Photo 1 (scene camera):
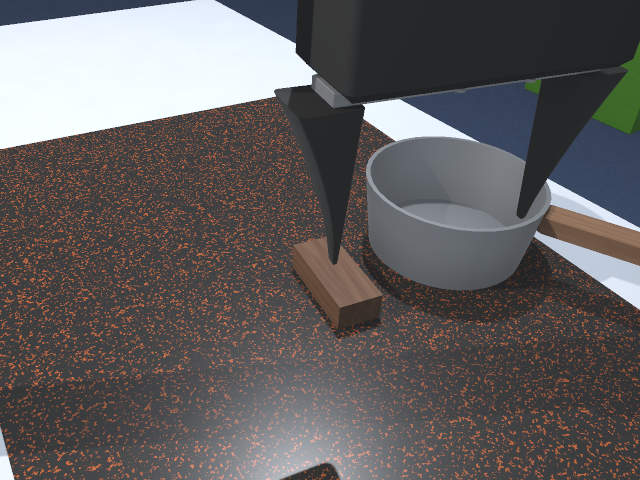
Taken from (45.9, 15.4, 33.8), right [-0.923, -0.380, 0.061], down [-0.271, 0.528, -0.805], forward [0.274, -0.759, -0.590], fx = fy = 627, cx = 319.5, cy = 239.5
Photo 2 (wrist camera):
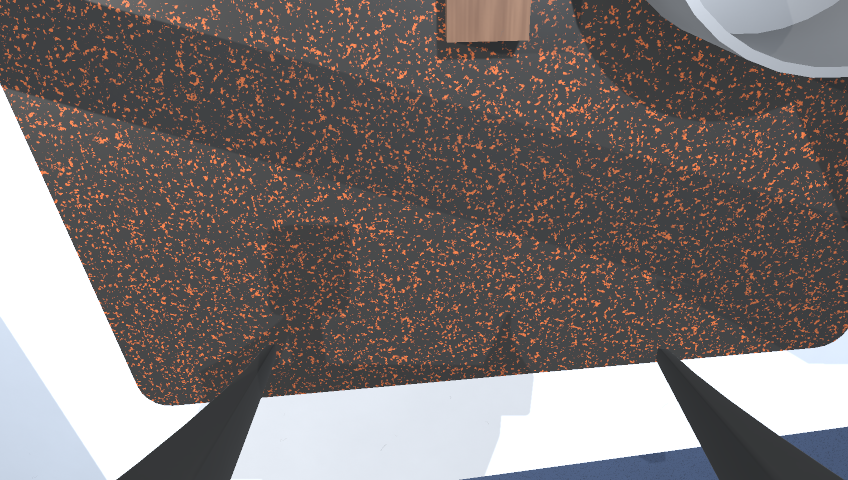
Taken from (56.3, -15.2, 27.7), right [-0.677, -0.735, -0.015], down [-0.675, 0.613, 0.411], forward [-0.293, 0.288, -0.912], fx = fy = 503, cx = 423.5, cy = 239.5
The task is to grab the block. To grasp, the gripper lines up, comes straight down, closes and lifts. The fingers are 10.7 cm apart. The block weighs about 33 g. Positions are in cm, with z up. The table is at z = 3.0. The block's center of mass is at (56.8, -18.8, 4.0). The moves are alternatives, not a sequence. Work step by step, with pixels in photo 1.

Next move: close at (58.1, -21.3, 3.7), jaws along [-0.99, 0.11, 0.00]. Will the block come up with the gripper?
Open fingertips: (273, 237) and (393, 283)
Their height above the table: 0.7 cm
Way in: clear.
The fingers overlap it by 1.4 cm from their tips.
They meet a corner or a slope.
That's too steep for friction to hold.
Answer: No

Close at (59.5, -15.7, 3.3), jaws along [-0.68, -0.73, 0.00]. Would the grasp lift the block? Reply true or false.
Open fingertips: (212, 319) and (349, 283)
Their height above the table: 0.3 cm
Way in: a finger hits the block at (352, 267).
Answer: false
